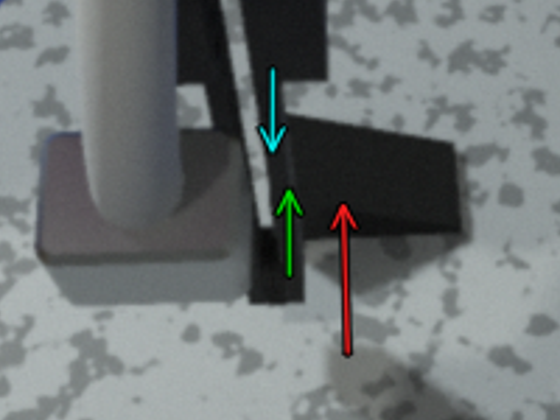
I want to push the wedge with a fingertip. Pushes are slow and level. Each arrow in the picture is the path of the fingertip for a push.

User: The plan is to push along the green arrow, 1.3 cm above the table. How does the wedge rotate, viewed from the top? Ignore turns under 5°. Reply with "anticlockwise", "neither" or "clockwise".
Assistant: clockwise
